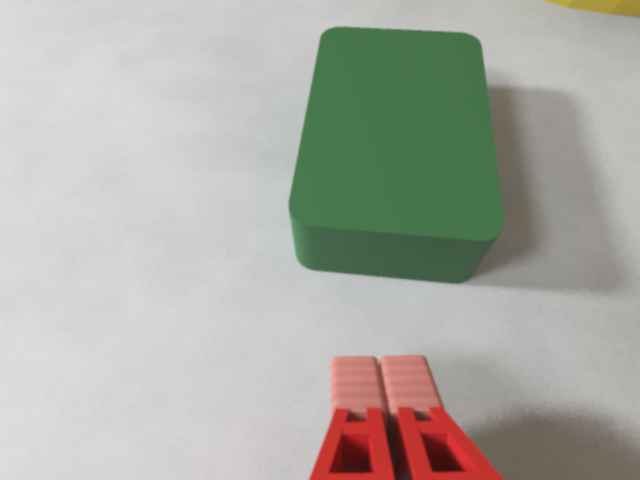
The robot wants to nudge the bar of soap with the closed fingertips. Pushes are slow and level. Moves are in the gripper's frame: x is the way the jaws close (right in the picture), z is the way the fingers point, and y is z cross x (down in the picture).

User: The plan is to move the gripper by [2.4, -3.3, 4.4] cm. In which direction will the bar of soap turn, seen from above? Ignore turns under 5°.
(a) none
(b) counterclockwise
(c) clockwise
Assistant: b

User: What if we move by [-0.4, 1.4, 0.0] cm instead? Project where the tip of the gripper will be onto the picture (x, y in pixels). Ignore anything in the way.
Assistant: [356, 444]

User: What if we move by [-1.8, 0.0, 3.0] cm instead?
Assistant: [299, 318]

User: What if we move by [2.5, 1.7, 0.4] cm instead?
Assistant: [483, 439]

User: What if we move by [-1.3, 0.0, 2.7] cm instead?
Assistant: [316, 325]

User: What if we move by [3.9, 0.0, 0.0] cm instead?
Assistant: [563, 392]
